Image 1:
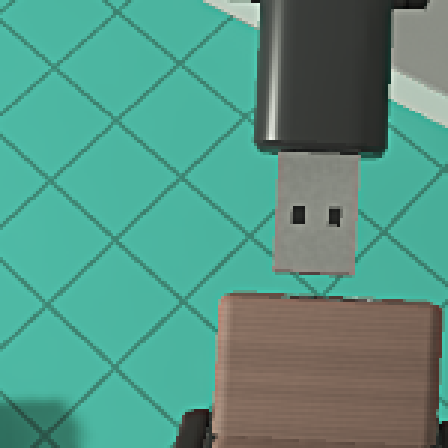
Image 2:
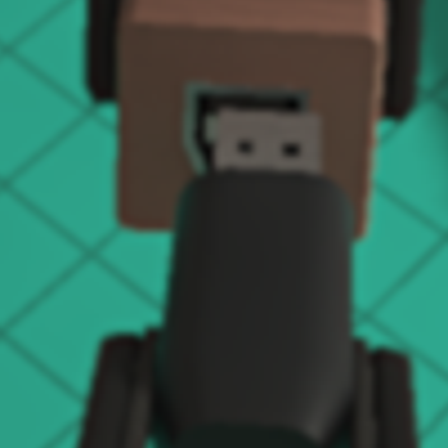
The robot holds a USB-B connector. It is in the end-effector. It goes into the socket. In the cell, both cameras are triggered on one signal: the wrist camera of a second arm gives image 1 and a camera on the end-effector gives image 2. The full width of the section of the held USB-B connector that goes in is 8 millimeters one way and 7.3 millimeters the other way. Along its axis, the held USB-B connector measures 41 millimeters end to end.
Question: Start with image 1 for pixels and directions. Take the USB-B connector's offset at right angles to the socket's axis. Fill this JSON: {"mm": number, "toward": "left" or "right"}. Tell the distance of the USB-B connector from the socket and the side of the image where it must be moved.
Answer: {"mm": 1.9, "toward": "right"}
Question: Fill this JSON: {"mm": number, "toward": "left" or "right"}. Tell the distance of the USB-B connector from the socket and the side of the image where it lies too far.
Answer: {"mm": 1.9, "toward": "left"}
